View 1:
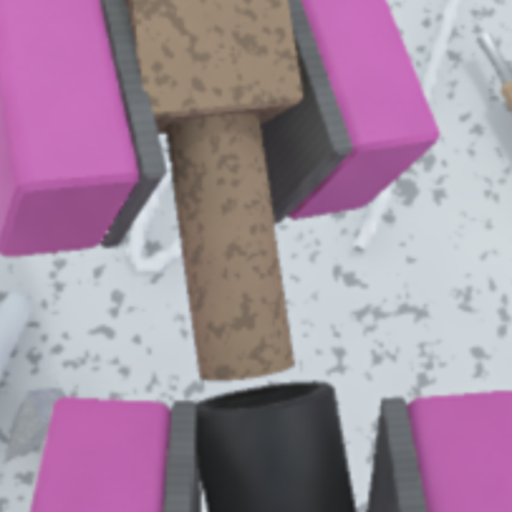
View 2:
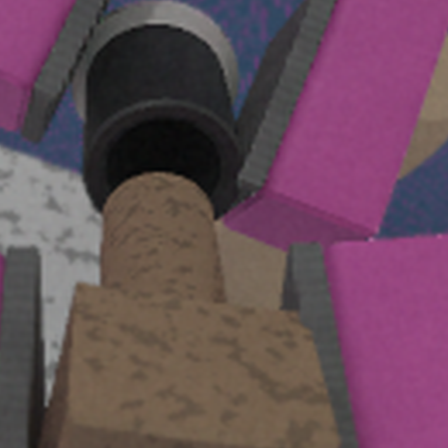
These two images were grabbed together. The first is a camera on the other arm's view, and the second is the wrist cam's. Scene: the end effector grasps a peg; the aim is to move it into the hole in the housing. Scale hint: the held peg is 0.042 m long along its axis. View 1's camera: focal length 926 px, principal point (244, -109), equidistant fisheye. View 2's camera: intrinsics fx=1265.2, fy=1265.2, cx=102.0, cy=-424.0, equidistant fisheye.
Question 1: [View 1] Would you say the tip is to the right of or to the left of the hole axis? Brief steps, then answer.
Tip at (247, 371), hole at (261, 396)
Gap along the axis ≈ 2.2 mm
Pushed straight in, it lands at (251, 392)
Its miss has a component of 9.2 px left
Scale that way ≈ 10.31 px/mm
Offset = 9.2 / 10.31 = 0.9 mm
Final answer: Left

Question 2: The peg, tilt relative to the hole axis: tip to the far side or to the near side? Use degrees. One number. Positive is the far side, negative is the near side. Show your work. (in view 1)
If it were straight, the peg would be seen about 82° from end-on
It's seen about 81° from end-on
Its tail end leans 82 - 81 = 1° to the near side, so its tip points to the far side
Final answer: 1

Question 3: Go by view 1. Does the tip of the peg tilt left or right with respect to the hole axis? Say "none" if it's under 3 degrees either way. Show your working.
Tip at (247, 371)
30 mm back along its center line: (206, 80)
If it were straight, that would be at (199, 83)
The difference has a component of 7.1 px right
At about 9.7 px/mm, that's 7.1 / 9.7 = 0.7 mm
Its tail end leans asin(0.7 / 30) = 1° that way, so its tip points left
Final answer: none

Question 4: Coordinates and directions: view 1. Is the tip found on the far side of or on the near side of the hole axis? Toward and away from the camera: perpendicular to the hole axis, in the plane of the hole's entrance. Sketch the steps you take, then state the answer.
View 1: tip at (247, 371), hole at (261, 396)
View 2: tip at (157, 221), hole at (163, 173)
Let g be the gap along the axis, d the offset away from view 1's camera, and s the offset to the right in view 1
s ≈ -0.9 mm
In view 1 it looks 2.7 mm out along the axis: 0.99 g + 0.16 d = 2.7
In view 2 it looks 4.2 mm out along the axis: 0.46 g + 0.79 d - 0.42 s = 4.2
Solving: g = 2.1 mm, d = 3.6 mm
Final answer: Far side
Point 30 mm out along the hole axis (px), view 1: (210, 96)
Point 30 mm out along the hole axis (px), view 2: (183, 371)
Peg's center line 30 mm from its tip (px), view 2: (169, 421)
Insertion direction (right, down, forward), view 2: [0.00, 0.00, 1.00]
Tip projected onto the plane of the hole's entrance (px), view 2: (156, 209)

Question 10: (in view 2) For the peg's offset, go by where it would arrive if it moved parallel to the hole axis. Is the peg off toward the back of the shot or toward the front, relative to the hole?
Toward the back

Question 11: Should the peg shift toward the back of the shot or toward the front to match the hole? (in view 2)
Toward the front
